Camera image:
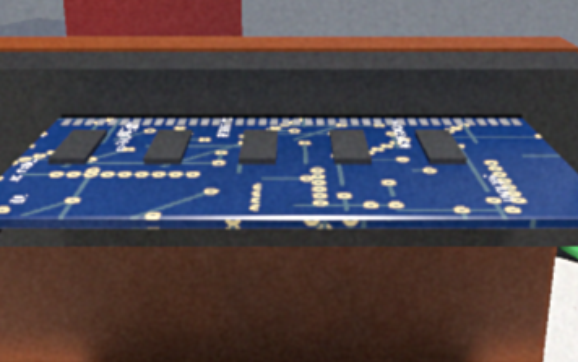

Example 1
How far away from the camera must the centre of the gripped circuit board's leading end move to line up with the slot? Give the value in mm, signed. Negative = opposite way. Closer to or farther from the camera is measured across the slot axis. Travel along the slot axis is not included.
+0.2
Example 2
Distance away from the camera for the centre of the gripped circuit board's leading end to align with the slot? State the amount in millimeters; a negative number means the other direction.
+0.2
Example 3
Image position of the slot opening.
[291, 120]
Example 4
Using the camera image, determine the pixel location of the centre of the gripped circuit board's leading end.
[290, 122]
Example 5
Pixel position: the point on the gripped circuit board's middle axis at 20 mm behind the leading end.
[290, 160]
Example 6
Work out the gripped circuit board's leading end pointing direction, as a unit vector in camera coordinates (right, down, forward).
[0.00, -0.32, 0.95]
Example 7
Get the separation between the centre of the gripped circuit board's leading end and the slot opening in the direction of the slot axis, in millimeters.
1.9
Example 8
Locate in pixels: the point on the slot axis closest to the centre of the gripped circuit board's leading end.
[291, 123]
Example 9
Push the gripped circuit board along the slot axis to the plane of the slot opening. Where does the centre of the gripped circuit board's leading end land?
[290, 119]
